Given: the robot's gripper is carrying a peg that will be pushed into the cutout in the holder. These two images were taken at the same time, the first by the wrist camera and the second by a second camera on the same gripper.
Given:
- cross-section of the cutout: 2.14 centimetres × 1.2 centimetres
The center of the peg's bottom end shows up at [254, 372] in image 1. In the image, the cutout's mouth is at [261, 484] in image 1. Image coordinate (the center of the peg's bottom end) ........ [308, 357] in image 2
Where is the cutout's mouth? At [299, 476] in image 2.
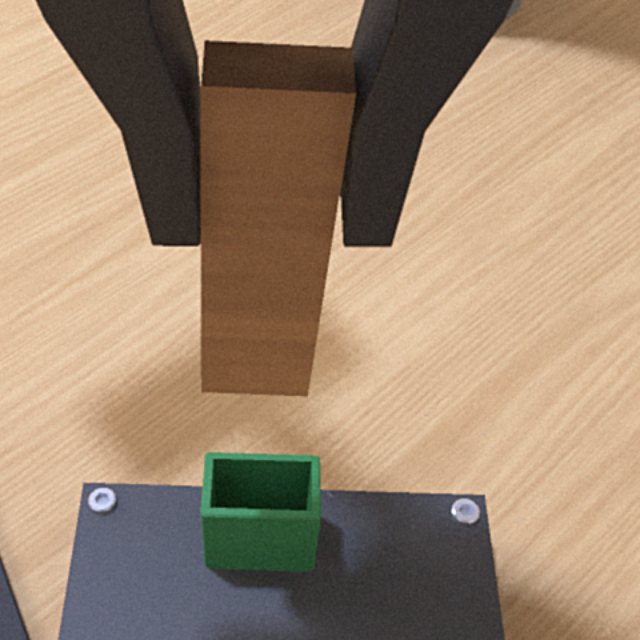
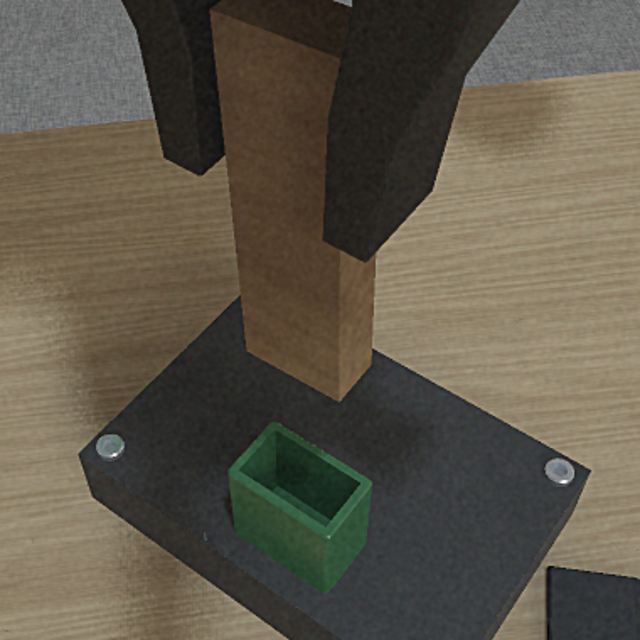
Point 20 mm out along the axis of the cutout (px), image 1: [263, 432]
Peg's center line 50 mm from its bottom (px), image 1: [271, 154]
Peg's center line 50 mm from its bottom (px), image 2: [300, 111]
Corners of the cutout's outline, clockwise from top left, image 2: [274, 429], [361, 483], [325, 527], [238, 470]
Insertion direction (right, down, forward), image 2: [0.02, 0.63, 0.78]
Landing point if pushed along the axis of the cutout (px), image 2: [308, 480]
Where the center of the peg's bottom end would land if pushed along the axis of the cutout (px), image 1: [252, 485]
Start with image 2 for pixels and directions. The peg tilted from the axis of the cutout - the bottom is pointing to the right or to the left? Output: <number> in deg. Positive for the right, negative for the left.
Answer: 1.4
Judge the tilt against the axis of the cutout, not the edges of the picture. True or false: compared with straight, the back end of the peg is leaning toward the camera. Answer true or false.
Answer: false
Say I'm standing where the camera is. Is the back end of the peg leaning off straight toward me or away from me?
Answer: Away
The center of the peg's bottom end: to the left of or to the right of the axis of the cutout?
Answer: Right
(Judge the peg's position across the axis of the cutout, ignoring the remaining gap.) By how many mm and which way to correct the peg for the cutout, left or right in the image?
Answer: 2 mm left
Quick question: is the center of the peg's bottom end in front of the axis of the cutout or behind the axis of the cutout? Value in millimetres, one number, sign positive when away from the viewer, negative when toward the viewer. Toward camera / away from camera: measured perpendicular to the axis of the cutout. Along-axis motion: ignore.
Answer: -1
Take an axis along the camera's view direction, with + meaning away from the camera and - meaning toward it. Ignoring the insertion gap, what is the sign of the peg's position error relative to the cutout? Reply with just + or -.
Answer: -
